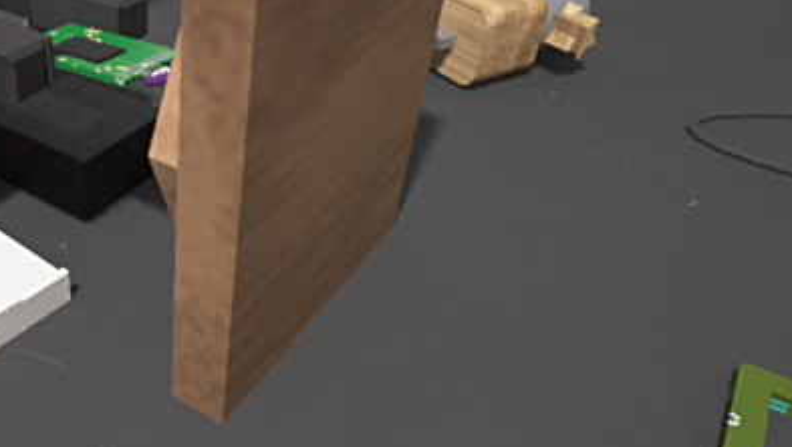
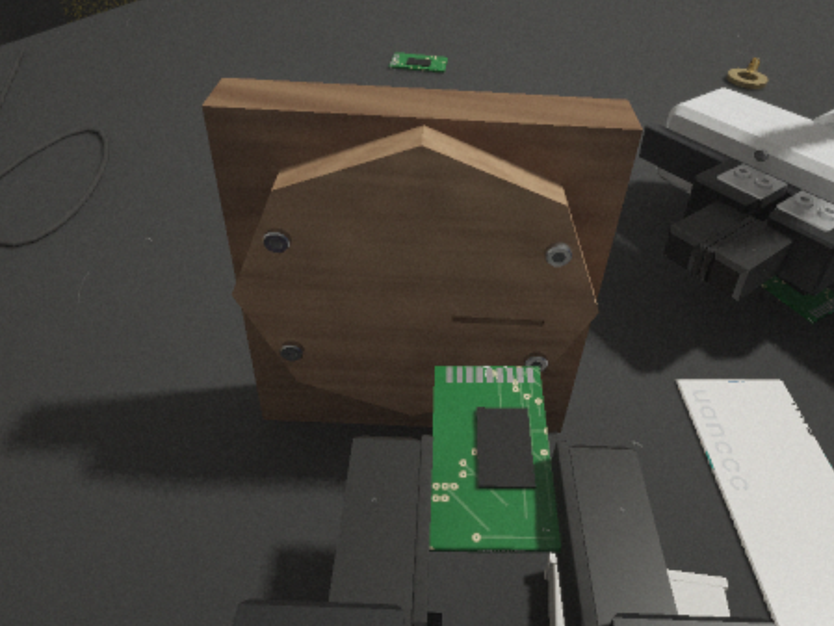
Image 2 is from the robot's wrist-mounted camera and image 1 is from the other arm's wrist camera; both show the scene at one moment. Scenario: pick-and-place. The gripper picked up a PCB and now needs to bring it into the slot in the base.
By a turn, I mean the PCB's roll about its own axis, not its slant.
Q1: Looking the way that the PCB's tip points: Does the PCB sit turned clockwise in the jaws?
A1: No
